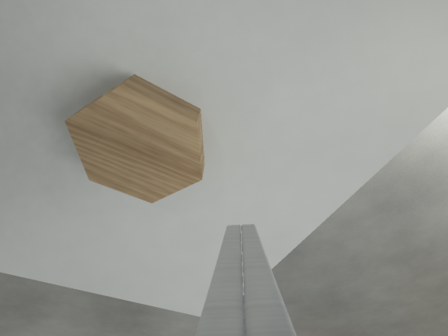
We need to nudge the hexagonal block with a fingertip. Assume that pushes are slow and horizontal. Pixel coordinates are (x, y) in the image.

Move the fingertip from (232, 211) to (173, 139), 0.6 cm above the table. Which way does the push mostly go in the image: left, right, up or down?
up

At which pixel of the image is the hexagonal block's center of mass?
(143, 145)

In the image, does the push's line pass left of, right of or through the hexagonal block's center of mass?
Right of it

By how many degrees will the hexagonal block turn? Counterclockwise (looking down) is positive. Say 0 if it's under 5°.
26
